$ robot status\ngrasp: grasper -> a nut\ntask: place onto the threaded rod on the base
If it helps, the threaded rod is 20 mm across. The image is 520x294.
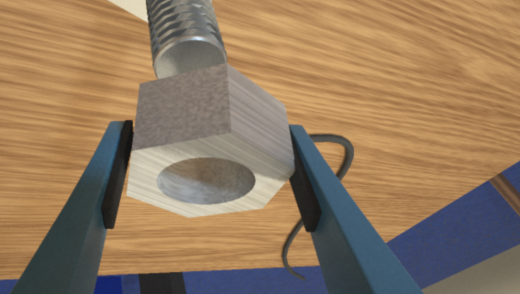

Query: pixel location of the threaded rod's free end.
(190, 68)
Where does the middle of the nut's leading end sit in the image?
(204, 119)
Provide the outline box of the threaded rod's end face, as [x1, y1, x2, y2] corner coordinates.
[156, 40, 224, 91]
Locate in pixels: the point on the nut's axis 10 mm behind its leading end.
(205, 155)
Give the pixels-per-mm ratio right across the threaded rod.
3.8
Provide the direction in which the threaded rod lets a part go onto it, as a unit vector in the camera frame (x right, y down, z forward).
[-0.14, -0.83, 0.55]
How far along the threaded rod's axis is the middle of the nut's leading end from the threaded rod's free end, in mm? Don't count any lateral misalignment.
17.5 mm
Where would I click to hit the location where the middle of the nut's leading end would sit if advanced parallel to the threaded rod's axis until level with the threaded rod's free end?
(194, 67)
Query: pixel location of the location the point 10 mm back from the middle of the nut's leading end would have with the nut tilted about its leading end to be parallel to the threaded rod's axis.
(212, 155)
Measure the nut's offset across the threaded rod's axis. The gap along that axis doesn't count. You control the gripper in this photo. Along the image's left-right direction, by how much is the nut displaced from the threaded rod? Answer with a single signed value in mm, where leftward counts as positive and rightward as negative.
-0.9 mm
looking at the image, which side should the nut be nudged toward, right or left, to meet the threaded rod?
left
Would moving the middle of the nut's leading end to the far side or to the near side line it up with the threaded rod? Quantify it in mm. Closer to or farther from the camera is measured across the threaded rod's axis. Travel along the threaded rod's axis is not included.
Near side, 0.2 mm
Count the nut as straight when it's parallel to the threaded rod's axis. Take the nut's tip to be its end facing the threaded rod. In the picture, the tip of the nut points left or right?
right
